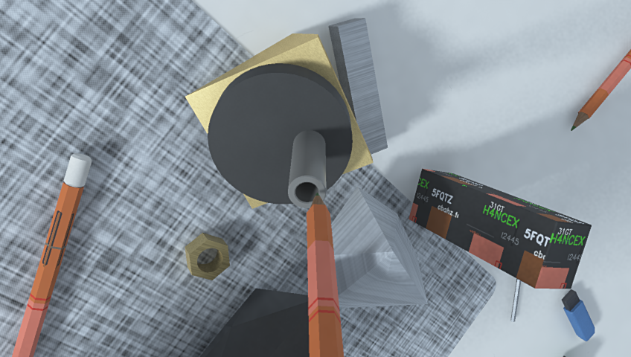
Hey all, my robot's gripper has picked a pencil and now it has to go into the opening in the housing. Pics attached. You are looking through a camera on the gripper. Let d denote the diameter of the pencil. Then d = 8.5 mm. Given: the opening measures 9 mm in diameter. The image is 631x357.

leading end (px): (317, 193)
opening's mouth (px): (307, 192)
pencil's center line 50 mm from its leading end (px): (322, 278)
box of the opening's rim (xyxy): [295, 182, 318, 202]
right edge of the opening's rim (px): (318, 193)
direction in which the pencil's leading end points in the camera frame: [-0.03, -0.47, 0.88]
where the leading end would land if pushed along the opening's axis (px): (317, 191)
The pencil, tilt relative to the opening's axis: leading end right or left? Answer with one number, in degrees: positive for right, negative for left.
-2.1
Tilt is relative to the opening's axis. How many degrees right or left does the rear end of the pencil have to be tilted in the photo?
2.1° left.
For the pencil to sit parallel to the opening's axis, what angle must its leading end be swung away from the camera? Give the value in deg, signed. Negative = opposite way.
-1.2
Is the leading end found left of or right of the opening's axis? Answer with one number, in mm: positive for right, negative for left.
3.9
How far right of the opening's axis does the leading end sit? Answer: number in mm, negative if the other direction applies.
3.9
